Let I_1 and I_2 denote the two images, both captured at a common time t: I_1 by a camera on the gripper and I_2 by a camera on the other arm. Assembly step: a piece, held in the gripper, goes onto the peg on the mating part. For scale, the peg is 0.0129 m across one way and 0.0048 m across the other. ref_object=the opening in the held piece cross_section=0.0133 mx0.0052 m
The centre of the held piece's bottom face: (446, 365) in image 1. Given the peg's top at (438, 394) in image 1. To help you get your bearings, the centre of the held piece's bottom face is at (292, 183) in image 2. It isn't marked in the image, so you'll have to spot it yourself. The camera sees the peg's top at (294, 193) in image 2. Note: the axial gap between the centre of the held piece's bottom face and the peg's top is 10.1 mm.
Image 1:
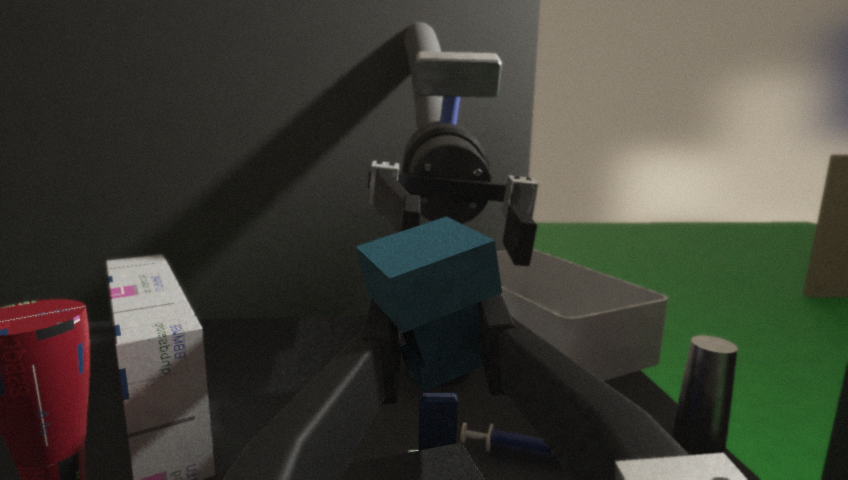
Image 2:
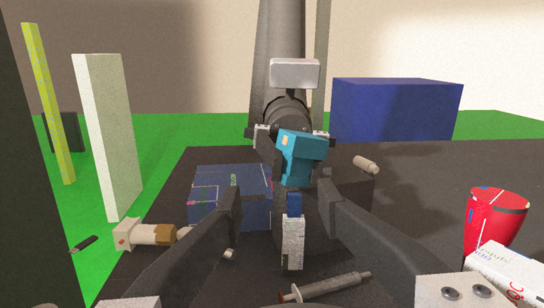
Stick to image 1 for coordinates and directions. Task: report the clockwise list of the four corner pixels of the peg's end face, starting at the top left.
(422, 392), (453, 393), (454, 396), (422, 396)

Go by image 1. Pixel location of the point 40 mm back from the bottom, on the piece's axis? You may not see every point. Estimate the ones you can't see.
(424, 257)

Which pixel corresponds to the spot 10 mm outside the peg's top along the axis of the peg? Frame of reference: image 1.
(439, 367)

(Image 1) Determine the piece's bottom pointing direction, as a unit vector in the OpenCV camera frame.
[0.18, 0.92, 0.36]

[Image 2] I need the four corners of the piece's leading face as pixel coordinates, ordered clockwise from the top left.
(276, 179), (299, 181), (308, 187), (284, 186)

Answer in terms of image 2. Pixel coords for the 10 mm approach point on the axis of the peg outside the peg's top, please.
(295, 183)

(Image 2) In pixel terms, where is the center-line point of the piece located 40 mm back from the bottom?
(302, 139)

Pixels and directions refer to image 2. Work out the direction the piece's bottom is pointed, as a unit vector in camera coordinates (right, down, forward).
[-0.21, 0.96, 0.20]

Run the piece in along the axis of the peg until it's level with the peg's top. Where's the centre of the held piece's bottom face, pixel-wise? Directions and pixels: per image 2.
(292, 193)

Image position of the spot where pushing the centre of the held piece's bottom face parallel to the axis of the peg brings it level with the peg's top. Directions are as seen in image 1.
(445, 393)

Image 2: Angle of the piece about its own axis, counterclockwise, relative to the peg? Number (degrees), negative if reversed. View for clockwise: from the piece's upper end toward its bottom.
23

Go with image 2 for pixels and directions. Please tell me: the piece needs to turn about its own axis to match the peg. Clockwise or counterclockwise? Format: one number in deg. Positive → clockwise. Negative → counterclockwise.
23

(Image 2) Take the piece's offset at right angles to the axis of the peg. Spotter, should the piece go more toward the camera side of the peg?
No

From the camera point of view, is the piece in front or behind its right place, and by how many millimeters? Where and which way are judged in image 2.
In front, 1.4 mm

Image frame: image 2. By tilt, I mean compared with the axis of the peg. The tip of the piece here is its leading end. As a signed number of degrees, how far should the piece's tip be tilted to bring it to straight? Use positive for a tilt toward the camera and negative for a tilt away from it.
-9°

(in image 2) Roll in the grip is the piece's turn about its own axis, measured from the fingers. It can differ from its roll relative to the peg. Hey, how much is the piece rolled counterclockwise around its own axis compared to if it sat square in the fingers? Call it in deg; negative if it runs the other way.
23

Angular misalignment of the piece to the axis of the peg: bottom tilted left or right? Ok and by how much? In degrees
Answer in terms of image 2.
Left, 11°

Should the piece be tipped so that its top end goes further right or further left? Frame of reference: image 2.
left

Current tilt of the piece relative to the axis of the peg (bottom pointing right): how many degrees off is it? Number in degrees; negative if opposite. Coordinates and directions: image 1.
11

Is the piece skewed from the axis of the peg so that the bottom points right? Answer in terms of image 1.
Yes
